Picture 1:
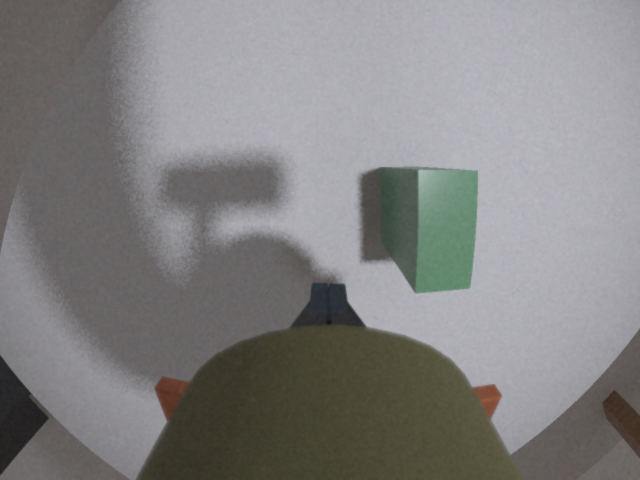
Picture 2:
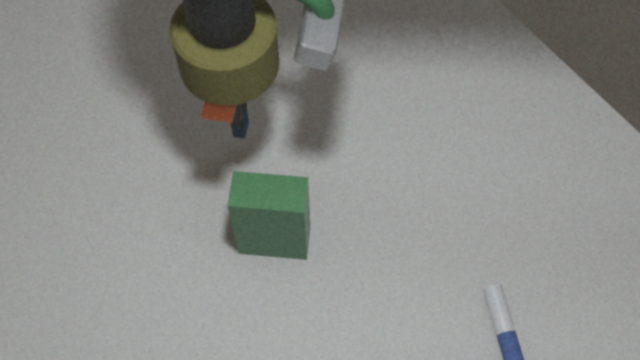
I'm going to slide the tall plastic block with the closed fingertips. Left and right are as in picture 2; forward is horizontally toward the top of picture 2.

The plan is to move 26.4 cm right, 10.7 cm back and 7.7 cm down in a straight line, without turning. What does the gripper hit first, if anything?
Nothing
